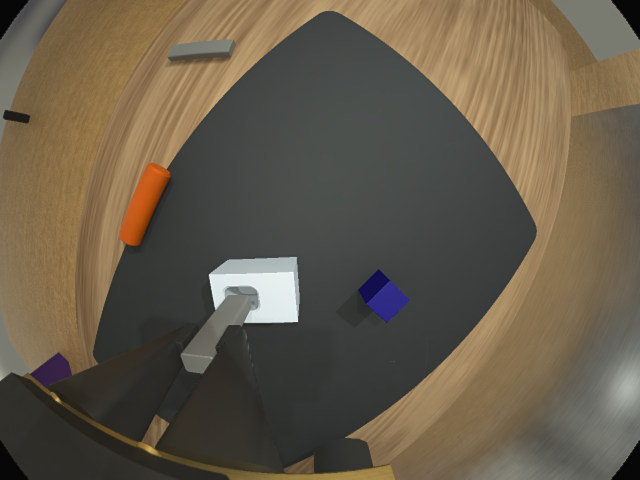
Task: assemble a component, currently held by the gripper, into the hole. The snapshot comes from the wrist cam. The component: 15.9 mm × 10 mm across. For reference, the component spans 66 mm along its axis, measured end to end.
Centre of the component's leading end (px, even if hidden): (239, 301)
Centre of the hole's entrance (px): (240, 299)
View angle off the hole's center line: 29°
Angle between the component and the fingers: 0°
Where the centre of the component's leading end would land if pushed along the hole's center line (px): (240, 300)
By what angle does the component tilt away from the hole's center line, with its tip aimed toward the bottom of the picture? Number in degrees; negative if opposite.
0
